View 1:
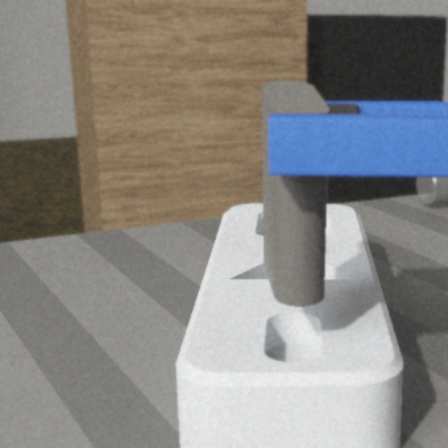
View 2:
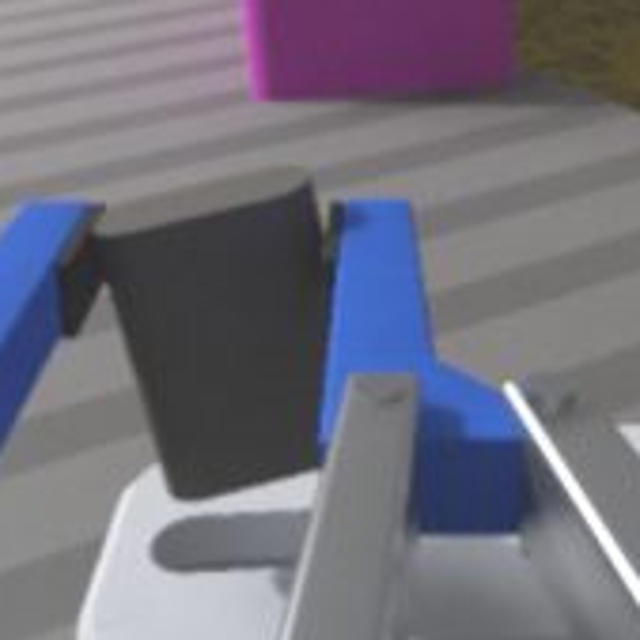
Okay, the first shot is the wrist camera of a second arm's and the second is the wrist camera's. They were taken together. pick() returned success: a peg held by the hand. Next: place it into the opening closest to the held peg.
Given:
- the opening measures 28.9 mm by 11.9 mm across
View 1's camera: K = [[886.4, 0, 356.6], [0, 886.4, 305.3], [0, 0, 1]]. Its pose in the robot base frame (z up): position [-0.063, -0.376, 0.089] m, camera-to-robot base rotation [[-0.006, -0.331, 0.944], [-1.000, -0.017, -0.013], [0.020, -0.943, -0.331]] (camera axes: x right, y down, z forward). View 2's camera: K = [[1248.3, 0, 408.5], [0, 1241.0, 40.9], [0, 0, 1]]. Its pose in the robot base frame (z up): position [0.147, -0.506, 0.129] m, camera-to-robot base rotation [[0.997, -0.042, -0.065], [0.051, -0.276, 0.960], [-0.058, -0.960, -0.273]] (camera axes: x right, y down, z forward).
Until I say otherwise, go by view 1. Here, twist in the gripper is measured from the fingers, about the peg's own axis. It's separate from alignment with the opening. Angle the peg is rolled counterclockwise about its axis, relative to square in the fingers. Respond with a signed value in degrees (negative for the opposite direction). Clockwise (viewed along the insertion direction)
9
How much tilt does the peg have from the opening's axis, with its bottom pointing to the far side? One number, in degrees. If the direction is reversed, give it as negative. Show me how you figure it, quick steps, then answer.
If it were straight, the peg would be seen about 72° from end-on
It's seen about 65° from end-on
Its tail end leans 72 - 65 = 7° to the near side, so its bottom points to the far side
=> 7
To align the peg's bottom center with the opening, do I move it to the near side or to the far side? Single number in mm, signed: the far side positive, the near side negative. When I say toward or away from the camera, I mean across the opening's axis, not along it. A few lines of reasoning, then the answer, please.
View 1: bottom at (292, 277), opening at (293, 335)
View 2: bottom at (269, 460), opening at (257, 539)
Let g be the gap along the axis, d the offset away from view 1's camera, and s the offset to the right in view 1
s ≈ -0.1 mm
In view 1 it looks 12.3 mm out along the axis: 0.93 g + 0.36 d = 12.3
In view 2 it looks 2.6 mm across the axis (right is positive): 0.99 d - 0.17 s = 2.6
Solving: g = 12.2 mm, d = 2.6 mm
=> -2.6
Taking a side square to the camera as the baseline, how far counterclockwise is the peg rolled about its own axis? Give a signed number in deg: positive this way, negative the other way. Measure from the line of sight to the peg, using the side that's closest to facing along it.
9
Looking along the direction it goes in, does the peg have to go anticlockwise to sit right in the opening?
No
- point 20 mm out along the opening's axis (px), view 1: (293, 244)
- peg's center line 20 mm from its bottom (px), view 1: (293, 187)
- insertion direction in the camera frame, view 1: [-0.02, 0.94, 0.33]
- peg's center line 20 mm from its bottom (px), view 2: (234, 327)
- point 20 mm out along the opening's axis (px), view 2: (243, 408)
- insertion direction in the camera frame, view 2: [0.06, 0.96, 0.27]
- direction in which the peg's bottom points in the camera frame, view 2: [0.19, 0.94, 0.28]
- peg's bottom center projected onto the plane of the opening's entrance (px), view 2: (277, 538)
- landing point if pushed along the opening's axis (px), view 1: (293, 331)
